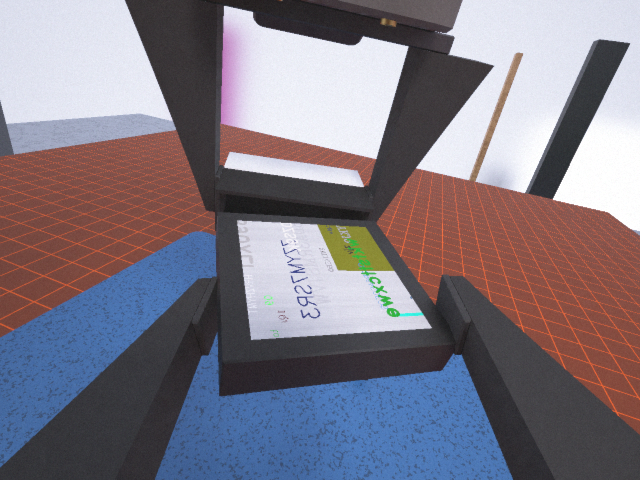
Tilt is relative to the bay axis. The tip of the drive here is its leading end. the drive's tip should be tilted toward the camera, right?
no
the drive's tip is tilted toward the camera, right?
yes
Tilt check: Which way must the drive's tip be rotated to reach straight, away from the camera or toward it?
The tip must be rotated 2° away from the camera.
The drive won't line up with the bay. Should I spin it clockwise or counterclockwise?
Spin it 2° counterclockwise.
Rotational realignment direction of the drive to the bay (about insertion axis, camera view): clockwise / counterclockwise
counterclockwise
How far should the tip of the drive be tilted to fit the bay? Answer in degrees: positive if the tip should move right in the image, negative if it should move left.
+10°
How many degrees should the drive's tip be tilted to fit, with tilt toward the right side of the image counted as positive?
10°
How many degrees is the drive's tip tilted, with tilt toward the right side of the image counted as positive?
-10°
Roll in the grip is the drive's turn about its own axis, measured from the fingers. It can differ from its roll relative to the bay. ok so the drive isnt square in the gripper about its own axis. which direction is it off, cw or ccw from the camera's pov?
cw
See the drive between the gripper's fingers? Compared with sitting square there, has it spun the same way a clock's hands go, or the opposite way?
It has spun the same way as a clock's hands, by 15°.
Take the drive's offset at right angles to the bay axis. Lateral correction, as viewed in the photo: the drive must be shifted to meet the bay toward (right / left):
Left
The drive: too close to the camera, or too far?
Too close
